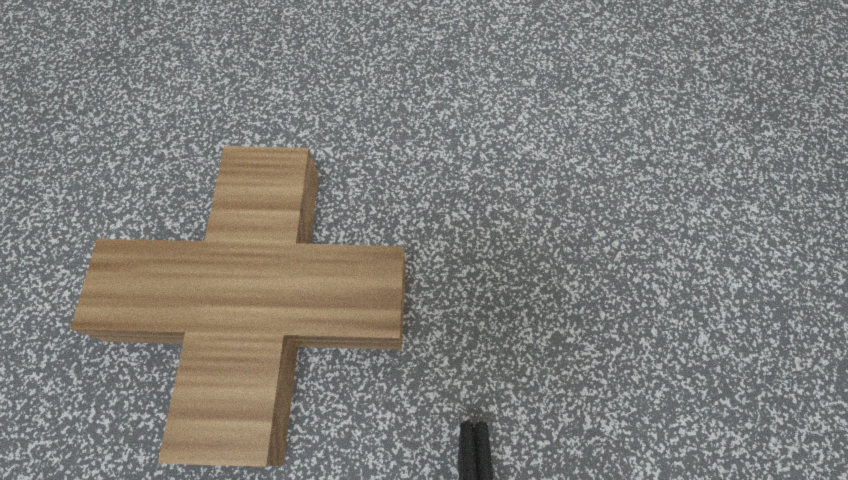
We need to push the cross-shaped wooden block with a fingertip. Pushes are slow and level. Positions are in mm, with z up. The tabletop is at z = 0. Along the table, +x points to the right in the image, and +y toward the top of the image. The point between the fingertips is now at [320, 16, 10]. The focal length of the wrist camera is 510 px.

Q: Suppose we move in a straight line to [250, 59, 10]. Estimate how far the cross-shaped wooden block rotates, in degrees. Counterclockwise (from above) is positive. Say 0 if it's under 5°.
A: 0

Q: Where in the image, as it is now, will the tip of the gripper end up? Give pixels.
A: [235, 286]

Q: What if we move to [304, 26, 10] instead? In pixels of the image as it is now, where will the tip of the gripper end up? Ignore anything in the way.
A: [414, 399]

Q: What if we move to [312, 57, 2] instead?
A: [439, 300]
